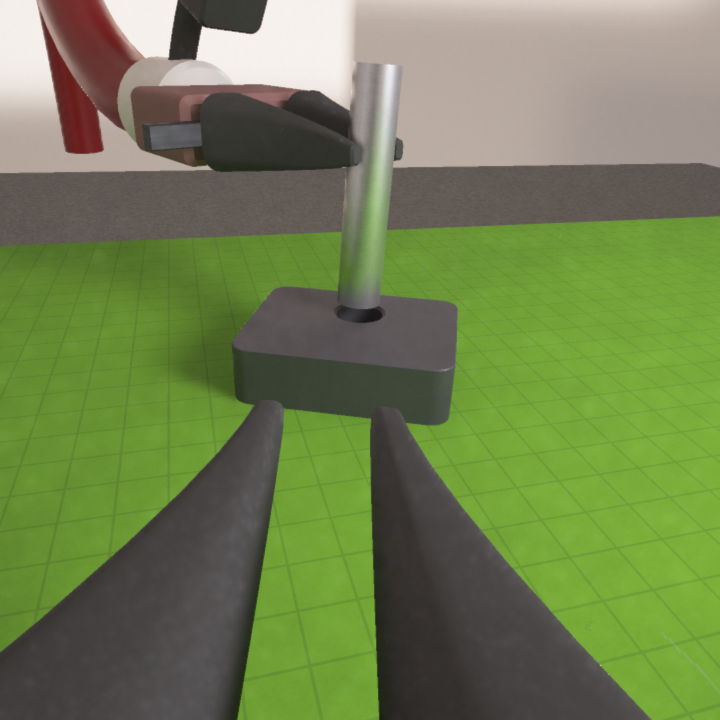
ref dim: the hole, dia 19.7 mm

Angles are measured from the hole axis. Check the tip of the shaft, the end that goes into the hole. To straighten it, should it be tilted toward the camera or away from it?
Away from it
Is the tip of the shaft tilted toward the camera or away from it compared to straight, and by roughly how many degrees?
Toward the camera, 2.1°
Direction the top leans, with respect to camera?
Away from the camera.
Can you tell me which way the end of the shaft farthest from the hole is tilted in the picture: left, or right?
Right
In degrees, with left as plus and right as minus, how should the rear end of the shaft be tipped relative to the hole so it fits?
+2.4°
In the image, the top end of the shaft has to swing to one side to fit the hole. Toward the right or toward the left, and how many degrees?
Toward the left, 2.4°
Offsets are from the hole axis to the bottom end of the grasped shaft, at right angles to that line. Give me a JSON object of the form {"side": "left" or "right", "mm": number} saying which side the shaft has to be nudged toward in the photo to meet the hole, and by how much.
{"side": "right", "mm": 0.7}
